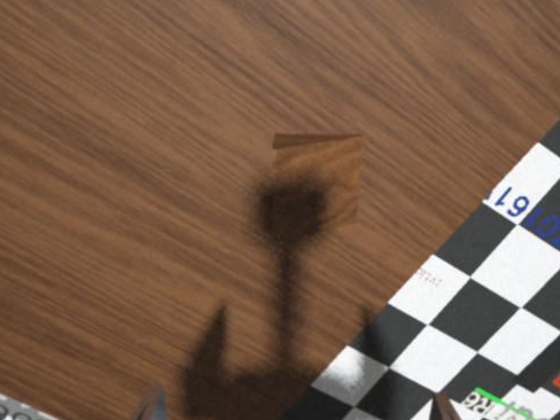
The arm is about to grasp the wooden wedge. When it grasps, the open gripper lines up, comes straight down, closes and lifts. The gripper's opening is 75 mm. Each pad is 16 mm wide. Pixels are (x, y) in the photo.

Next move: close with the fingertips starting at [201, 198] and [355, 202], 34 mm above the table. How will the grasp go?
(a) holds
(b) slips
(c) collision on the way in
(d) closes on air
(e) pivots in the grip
d
